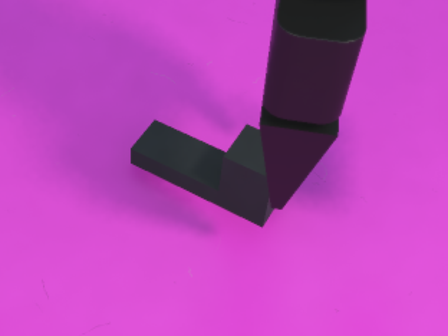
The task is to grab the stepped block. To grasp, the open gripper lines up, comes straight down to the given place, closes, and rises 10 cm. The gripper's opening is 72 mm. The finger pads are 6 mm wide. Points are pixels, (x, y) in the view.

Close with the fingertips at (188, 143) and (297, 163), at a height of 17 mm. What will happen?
A finger catches its edge, and pushes it aside.
